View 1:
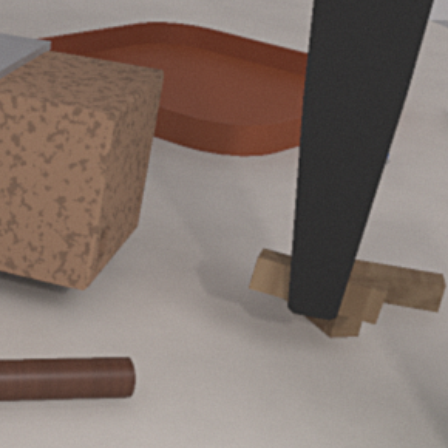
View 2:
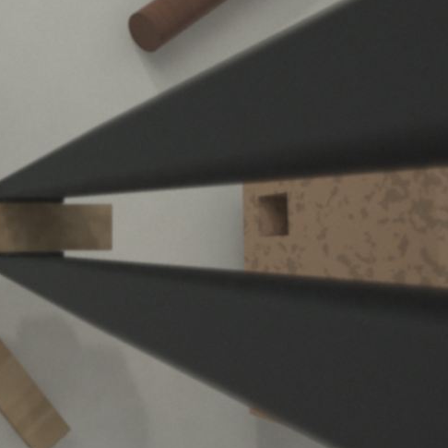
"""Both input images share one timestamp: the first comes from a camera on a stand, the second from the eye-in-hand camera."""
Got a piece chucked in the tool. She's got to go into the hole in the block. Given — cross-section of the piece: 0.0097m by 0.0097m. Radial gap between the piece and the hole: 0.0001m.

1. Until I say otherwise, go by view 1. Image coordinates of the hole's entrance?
(103, 242)

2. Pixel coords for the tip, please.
(255, 267)

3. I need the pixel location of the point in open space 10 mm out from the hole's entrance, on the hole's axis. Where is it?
(135, 249)

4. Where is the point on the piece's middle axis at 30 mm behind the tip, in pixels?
(362, 298)

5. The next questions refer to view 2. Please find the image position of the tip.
(103, 227)

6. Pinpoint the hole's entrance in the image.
(272, 215)

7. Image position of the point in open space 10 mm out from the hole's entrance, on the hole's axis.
(236, 215)

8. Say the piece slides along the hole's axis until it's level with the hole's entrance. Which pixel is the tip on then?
(277, 227)

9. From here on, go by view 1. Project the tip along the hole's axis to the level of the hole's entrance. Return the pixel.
(106, 234)

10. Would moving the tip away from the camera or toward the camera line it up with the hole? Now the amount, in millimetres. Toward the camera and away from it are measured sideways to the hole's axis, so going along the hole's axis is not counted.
toward, 2.1 mm

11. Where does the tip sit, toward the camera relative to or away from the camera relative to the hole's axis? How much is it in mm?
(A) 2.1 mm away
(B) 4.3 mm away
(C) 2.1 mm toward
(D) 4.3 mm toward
A

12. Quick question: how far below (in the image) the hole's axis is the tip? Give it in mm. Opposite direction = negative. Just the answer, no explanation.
-2.4

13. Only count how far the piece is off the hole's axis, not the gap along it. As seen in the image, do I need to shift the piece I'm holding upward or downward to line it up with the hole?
downward

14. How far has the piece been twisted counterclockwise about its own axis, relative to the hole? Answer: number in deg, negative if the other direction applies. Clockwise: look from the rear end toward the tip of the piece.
-3

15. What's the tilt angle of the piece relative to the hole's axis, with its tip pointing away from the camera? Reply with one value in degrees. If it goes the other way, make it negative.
-1

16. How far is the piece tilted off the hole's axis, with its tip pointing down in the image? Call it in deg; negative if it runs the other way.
-3

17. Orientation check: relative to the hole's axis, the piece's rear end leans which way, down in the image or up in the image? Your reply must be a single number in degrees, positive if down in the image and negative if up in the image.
+3

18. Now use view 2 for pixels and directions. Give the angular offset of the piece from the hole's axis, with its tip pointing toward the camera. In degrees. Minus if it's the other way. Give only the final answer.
+3

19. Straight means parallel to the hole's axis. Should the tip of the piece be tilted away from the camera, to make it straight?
Yes
